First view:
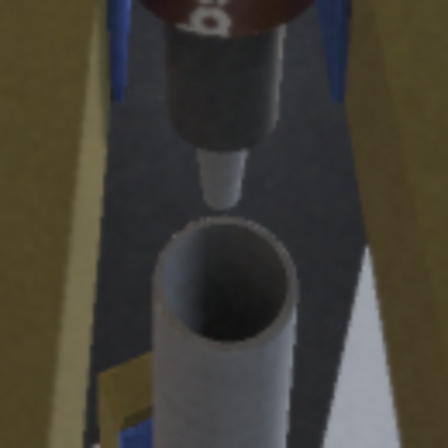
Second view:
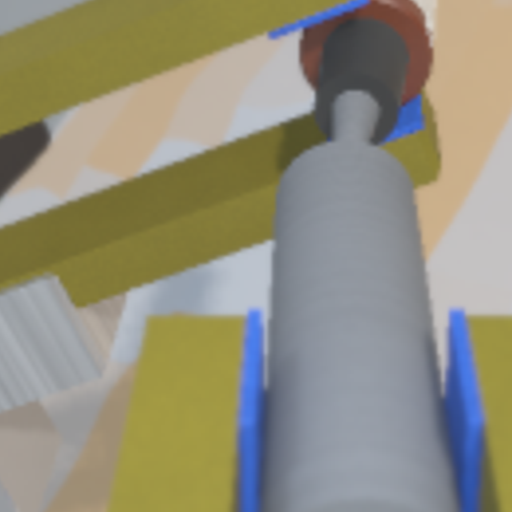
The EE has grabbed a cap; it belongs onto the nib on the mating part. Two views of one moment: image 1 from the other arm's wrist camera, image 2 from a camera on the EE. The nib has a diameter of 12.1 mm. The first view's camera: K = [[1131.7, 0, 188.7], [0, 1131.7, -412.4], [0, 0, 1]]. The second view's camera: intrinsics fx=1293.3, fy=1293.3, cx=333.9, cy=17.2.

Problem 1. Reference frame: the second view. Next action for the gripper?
Swing the cap's tail end 5.9° left and 3.0° away from the camera, pivoting on its leading end. Shift the cap 0.0005 m left and 0.0011 m away from the camera. Then slide it straight on.
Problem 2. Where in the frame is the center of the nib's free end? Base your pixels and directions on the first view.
(221, 195)
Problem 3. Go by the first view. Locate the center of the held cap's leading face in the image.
(225, 280)
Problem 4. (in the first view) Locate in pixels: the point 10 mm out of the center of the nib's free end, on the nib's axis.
(219, 271)
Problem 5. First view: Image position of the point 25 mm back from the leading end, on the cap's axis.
(219, 424)
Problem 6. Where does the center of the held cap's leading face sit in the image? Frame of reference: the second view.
(345, 201)
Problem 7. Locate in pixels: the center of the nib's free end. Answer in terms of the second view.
(348, 153)
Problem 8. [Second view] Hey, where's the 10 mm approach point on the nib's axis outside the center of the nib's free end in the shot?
(341, 197)
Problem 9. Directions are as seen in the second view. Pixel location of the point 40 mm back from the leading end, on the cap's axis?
(356, 449)
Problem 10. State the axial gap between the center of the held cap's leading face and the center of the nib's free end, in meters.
0.0124 m
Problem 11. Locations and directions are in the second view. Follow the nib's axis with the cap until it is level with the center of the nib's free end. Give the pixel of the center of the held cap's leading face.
(354, 145)
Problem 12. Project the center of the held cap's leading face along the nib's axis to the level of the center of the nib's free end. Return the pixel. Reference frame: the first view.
(227, 187)
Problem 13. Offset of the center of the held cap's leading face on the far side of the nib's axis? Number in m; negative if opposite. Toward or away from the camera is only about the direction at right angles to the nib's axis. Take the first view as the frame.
0.0011
